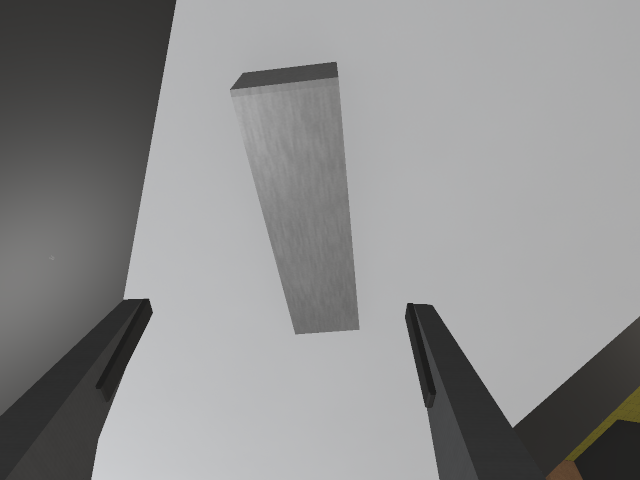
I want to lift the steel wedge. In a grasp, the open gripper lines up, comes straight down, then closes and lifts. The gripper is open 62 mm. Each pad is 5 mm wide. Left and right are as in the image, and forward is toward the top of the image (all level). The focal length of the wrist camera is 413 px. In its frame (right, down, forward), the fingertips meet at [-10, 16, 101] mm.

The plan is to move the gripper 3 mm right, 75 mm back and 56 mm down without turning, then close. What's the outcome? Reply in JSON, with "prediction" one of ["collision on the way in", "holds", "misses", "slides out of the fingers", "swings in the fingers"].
{"prediction": "misses"}

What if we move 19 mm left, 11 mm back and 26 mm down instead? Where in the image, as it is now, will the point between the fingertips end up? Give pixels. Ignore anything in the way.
[228, 275]

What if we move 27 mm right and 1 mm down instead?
[388, 304]

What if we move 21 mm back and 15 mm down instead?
[287, 322]
